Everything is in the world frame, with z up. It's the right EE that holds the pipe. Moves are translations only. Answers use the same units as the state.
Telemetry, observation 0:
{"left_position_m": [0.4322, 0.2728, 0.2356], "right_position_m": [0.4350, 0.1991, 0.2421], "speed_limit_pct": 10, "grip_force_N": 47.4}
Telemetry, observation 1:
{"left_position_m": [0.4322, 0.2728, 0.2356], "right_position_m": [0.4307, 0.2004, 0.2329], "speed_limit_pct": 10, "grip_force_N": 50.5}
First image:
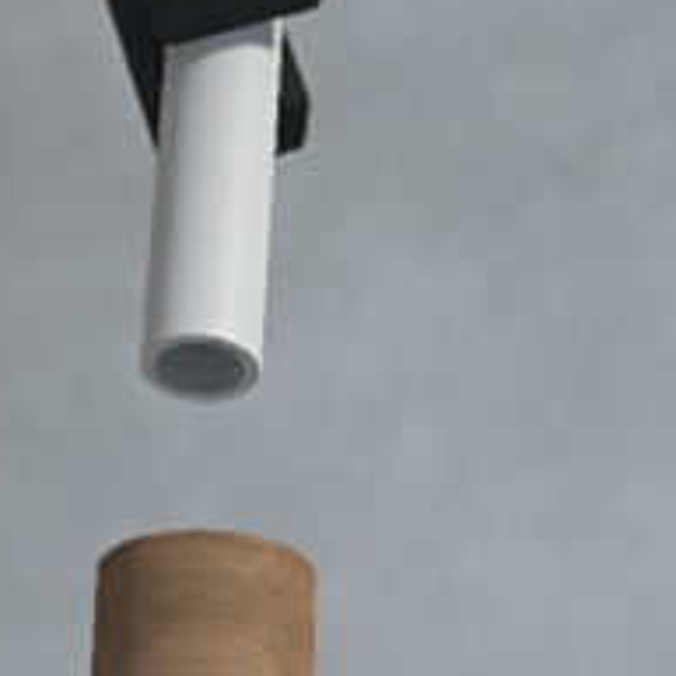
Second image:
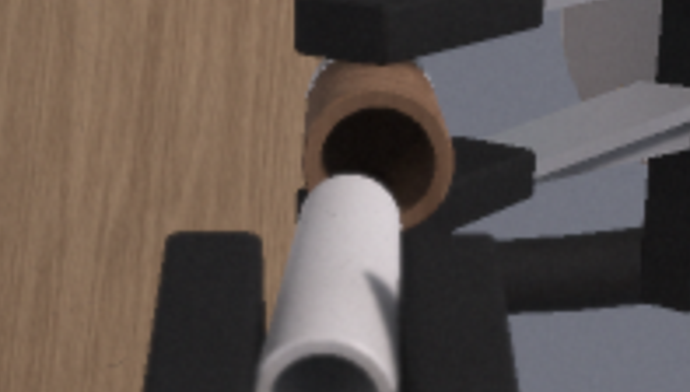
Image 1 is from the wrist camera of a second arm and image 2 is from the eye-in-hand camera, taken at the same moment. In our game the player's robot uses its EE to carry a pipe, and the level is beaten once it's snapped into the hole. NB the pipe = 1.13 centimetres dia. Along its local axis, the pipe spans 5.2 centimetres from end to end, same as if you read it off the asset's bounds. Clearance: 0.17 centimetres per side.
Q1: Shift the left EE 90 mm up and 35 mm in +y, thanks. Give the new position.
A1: [0.4322, 0.3078, 0.3256]

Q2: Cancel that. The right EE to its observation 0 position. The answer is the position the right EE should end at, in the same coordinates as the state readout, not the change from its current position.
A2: [0.4350, 0.1991, 0.2421]
